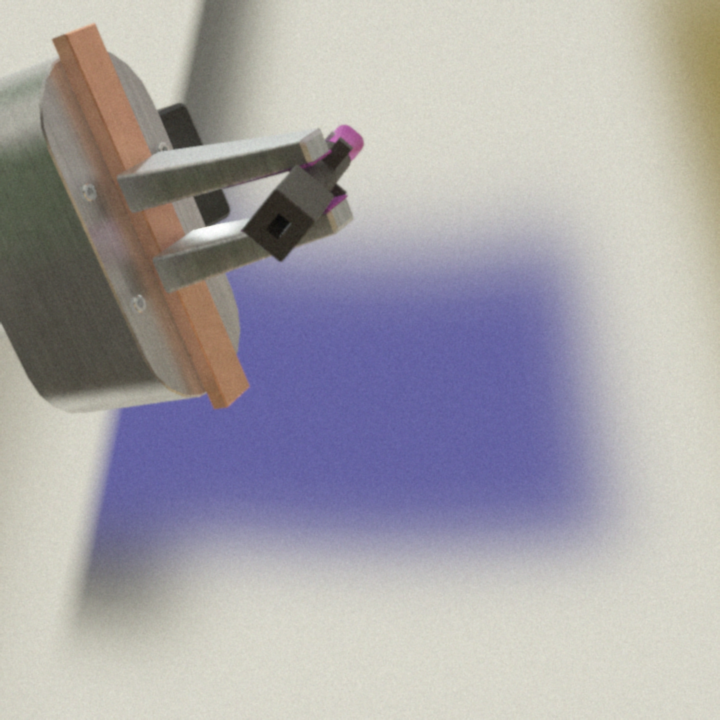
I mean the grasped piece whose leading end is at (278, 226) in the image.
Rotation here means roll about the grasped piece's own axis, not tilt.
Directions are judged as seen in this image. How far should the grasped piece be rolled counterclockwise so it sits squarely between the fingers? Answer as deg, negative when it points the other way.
-31
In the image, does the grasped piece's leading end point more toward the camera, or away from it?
toward
